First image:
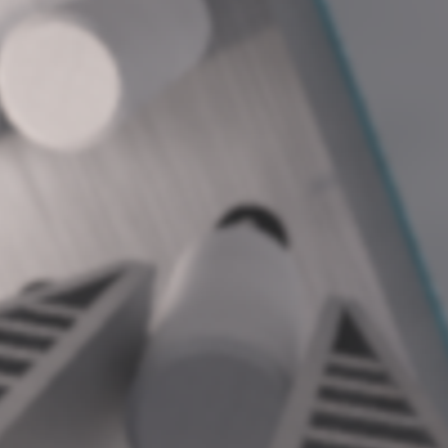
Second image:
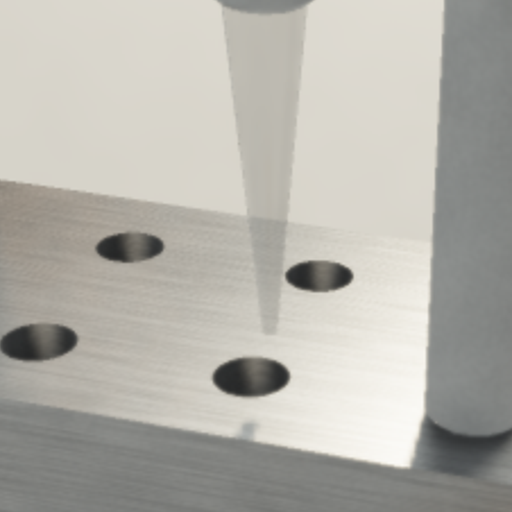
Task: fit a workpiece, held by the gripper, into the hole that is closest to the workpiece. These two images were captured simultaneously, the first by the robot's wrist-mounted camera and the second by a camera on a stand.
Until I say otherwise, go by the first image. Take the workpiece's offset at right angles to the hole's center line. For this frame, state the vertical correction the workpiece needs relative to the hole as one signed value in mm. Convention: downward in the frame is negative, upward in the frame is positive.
-4 mm
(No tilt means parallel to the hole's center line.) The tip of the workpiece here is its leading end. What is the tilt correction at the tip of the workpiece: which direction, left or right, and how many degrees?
Right, 6°
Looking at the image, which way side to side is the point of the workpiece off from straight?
Left
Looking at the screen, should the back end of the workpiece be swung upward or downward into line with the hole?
downward
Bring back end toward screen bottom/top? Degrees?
Toward screen bottom, 4°
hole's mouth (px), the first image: [250, 241]
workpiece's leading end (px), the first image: [247, 227]
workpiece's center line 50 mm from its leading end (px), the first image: [236, 294]
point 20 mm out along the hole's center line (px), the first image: [232, 275]
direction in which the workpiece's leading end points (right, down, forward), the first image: [-0.09, -0.33, 0.94]
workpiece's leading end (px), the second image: [269, 331]
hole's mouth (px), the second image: [251, 376]
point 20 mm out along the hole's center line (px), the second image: [250, 241]
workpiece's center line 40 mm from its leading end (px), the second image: [265, 48]
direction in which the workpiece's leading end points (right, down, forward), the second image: [-0.07, 0.83, 0.55]
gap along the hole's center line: 9 mm
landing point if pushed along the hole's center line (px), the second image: [269, 387]
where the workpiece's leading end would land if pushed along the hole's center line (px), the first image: [254, 214]
